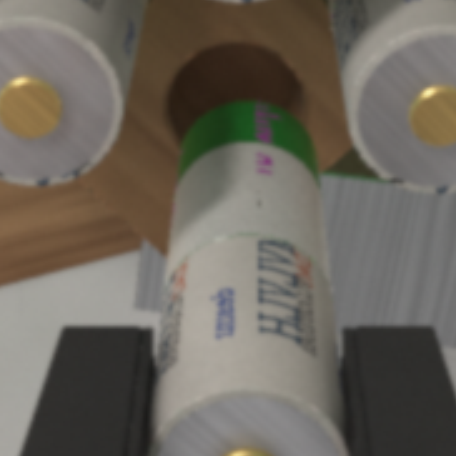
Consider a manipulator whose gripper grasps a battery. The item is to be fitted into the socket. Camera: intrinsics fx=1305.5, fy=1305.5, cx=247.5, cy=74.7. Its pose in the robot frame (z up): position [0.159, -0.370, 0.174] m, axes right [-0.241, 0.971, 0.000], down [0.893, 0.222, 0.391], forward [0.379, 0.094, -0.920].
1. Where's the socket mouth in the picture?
(235, 108)

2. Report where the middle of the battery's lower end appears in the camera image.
(248, 163)

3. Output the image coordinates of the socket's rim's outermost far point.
(235, 169)

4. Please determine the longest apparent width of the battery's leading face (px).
138

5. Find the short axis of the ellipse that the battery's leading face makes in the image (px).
123

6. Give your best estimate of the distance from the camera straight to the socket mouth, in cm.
20.4 cm

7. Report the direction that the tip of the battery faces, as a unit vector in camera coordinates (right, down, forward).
[0.00, -0.39, 0.92]

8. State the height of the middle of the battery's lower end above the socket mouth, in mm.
9

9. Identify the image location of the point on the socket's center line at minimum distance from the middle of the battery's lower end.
(235, 134)

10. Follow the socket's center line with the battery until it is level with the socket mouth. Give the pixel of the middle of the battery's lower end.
(248, 136)

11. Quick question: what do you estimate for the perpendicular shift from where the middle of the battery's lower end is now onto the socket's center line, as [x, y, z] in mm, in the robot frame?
[-4.2, -3.0, 0.0]

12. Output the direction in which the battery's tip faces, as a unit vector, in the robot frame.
[0.00, 0.00, -1.00]

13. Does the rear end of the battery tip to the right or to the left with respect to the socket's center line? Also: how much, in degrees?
0 degrees

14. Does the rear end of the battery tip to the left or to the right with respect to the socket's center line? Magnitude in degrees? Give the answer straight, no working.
0 degrees

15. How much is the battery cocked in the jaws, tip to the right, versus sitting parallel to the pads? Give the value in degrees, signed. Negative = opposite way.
0

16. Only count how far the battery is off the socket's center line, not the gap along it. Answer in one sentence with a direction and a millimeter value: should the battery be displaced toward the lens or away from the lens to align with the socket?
It should be displaced 5 mm toward the lens.

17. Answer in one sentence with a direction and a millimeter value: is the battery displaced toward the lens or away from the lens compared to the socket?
It is displaced 5 mm away from the lens.

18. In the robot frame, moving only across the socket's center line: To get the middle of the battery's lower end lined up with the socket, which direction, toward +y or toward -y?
-y

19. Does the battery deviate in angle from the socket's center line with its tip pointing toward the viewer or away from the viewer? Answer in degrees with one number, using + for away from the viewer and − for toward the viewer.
0
